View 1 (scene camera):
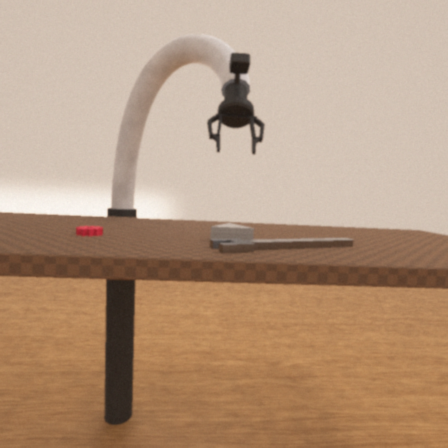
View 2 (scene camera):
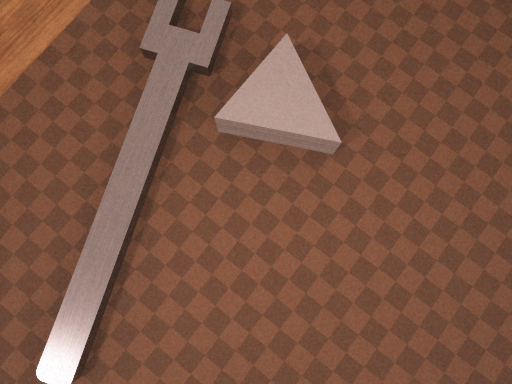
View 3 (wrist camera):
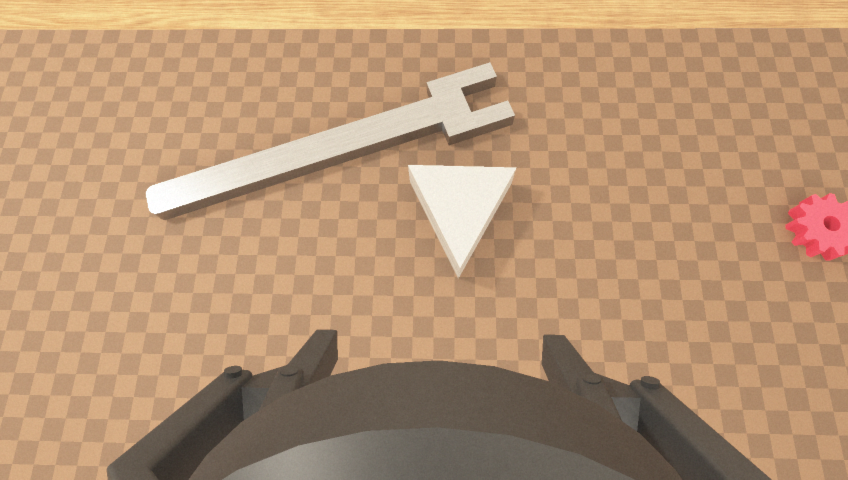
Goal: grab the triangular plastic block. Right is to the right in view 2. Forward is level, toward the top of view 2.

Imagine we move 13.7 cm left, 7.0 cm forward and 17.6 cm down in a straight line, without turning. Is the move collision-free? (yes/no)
no
